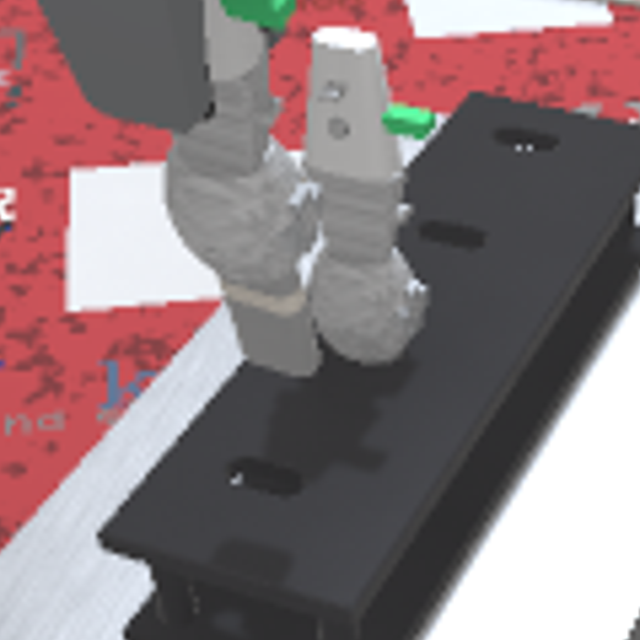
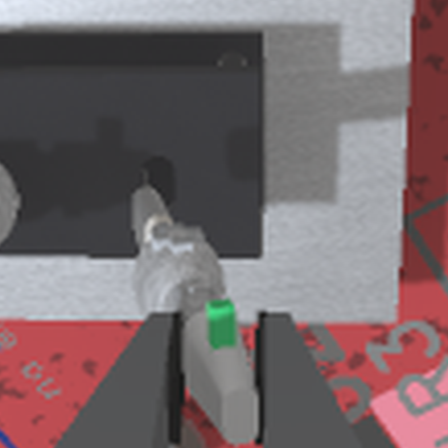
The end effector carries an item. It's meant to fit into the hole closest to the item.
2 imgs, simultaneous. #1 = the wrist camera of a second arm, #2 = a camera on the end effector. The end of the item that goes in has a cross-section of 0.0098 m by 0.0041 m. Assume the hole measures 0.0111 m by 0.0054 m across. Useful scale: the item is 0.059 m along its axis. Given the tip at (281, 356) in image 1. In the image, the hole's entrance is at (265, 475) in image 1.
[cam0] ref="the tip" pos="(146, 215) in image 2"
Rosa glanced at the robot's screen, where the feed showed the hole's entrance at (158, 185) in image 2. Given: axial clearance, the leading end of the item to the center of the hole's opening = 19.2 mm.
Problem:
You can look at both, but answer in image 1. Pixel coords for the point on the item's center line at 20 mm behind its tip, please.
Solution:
(247, 235)

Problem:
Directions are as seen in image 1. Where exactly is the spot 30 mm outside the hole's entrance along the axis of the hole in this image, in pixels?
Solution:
(235, 264)

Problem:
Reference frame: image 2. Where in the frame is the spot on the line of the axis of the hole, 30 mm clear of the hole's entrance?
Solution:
(139, 276)

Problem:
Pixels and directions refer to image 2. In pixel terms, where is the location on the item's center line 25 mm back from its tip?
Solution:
(179, 286)

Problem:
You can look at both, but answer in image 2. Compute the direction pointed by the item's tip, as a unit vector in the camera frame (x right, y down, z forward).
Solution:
[-0.27, -0.43, 0.86]

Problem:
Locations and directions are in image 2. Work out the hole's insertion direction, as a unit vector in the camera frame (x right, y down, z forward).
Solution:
[0.02, -0.50, 0.86]

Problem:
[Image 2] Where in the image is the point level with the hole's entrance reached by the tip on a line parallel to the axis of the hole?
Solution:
(158, 161)

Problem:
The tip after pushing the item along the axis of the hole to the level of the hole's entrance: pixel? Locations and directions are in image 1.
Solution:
(297, 485)

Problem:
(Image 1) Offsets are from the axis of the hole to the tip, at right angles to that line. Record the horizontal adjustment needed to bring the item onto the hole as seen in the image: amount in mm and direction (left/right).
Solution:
4 mm left

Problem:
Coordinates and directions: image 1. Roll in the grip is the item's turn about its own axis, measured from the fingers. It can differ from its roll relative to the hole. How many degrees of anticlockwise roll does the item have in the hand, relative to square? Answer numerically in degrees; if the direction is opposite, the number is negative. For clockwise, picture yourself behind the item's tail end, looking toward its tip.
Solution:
0.5

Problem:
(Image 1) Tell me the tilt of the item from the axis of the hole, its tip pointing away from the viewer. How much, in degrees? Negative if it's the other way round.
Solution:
16.2

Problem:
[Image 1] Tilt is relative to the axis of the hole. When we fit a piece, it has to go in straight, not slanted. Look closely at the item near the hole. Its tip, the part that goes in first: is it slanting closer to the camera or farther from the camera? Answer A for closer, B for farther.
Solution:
B

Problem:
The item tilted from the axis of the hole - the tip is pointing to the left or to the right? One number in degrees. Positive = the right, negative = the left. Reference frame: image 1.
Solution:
5.8

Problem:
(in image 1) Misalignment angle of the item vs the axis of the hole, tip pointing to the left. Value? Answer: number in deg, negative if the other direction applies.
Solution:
-5.8

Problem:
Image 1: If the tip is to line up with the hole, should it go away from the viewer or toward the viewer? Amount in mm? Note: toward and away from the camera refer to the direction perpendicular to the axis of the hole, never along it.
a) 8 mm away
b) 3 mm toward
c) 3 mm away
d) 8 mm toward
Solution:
c

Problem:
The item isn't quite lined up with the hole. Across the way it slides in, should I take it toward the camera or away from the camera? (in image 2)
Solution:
away

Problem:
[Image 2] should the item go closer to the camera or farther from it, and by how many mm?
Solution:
farther from the camera, 4 mm
